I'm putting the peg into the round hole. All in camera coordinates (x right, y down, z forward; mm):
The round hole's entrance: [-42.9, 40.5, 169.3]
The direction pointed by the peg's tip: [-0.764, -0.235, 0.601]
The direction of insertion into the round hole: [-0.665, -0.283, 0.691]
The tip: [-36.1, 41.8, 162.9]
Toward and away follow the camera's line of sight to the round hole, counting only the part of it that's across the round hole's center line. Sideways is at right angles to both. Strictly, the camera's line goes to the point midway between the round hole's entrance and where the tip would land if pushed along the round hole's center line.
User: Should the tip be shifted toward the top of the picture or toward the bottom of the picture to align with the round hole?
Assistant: Down
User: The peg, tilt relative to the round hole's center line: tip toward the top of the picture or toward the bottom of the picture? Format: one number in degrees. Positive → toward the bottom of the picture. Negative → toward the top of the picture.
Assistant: 7
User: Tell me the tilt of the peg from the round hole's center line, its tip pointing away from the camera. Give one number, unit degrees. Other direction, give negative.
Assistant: -4
